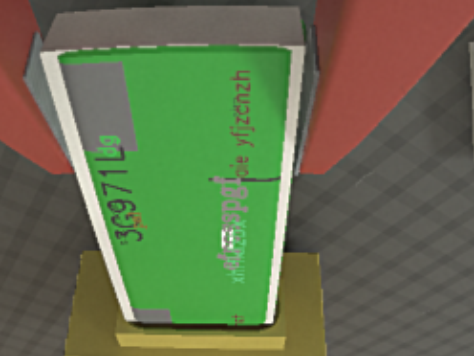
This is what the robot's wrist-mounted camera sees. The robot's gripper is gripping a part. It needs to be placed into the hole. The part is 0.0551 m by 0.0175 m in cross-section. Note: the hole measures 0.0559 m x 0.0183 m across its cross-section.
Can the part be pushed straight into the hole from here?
Yes. It's lined up and straight, so slide it straight in.
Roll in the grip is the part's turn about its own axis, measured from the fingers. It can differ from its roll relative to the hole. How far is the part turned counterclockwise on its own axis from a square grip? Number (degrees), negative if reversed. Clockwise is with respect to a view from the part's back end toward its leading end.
0
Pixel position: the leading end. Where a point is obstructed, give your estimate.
(201, 303)
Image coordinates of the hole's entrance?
(201, 305)
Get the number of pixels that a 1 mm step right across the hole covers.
2.7
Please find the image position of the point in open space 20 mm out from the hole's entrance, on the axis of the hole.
(198, 277)
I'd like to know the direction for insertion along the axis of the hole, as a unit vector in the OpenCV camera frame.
[0.03, 0.54, 0.84]
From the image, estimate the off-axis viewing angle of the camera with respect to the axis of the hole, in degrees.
29
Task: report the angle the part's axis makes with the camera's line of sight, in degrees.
29
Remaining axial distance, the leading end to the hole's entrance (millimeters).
1 mm
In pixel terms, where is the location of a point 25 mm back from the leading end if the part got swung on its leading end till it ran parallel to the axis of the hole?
(197, 267)
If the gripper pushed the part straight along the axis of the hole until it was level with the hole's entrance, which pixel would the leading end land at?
(201, 305)
